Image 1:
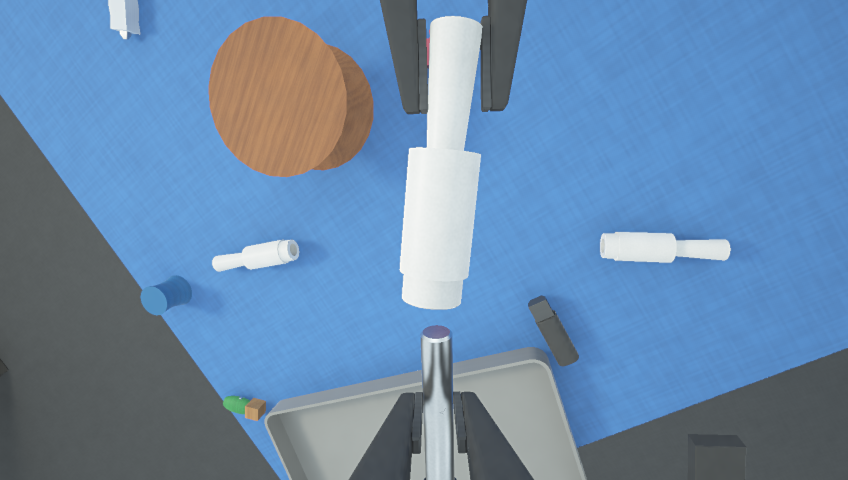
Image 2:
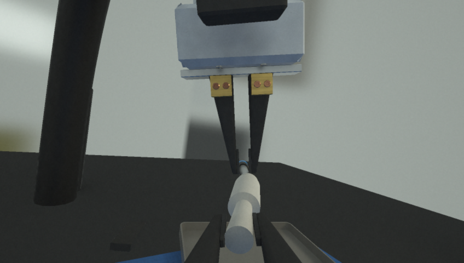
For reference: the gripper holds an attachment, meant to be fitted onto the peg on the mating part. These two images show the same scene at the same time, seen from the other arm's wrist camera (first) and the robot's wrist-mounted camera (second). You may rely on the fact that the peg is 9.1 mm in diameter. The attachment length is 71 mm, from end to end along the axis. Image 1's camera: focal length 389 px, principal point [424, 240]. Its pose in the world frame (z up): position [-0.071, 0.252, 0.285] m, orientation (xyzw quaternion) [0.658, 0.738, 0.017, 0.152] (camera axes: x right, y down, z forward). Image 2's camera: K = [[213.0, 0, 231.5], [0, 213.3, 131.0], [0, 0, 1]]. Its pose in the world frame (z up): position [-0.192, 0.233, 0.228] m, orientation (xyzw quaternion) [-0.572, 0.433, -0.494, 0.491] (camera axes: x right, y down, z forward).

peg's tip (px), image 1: [436, 331]
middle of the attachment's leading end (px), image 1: [431, 300]
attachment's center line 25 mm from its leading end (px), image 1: [439, 210]
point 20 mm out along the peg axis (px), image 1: [434, 264]
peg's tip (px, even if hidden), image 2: [245, 179]
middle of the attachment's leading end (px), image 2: [247, 183]
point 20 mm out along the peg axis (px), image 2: [246, 184]
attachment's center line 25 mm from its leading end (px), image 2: [245, 196]
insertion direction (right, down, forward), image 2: [0.02, 0.03, 1.00]
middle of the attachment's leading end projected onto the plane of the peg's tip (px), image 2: [246, 180]
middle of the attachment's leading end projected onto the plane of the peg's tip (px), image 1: [432, 329]

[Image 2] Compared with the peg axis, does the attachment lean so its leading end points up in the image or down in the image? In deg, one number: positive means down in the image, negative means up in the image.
-7.9

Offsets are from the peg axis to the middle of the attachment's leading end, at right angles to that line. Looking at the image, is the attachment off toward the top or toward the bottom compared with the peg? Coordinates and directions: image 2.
It's off toward the bottom of the image.

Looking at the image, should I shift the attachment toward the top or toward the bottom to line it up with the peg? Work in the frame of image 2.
Shift it toward the top of the image.

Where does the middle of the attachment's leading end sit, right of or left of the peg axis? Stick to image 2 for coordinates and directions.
right

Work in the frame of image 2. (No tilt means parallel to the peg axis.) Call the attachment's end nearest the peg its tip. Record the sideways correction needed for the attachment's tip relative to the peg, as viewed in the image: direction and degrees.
Left, 6.3°

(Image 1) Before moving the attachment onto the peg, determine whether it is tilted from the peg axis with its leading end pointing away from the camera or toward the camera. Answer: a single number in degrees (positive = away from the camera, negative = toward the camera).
-7.6

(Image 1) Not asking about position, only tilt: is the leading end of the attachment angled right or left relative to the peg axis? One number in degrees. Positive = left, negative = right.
6.7

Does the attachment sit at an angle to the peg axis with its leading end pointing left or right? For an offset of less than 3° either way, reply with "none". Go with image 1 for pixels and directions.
left
